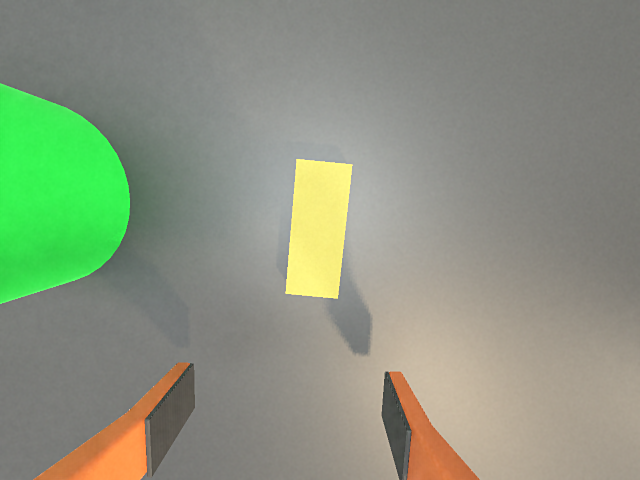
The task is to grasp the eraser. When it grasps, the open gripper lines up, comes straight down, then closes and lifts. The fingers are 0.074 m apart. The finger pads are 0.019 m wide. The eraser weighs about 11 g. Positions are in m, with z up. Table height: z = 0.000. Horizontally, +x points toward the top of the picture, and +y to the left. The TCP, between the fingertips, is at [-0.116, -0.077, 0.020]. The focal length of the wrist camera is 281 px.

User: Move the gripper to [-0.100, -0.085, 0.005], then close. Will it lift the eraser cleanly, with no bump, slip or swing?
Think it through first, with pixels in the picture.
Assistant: Open fingertips: [225, 329] and [393, 336]
Their height above the table: 0.005 m
Way in: clear.
Between the pads: nothing. They close 0.009 m to the side of it.
Answer: No

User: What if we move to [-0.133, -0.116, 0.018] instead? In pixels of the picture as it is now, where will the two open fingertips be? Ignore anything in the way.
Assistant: [294, 418] and [474, 426]

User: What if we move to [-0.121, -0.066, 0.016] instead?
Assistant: [173, 389] and [353, 396]

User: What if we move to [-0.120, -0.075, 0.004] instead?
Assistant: [205, 368] and [368, 375]

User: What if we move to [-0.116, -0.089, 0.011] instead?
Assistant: [231, 370] and [404, 378]

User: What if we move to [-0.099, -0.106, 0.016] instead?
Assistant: [268, 339] and [452, 346]
